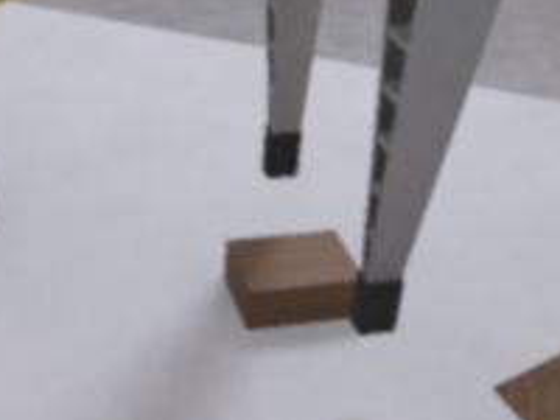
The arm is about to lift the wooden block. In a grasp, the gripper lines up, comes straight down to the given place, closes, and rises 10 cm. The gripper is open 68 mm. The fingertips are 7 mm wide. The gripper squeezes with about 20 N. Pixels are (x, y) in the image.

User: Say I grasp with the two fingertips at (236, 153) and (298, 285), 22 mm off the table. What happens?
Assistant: The fingers miss it, and close on air.
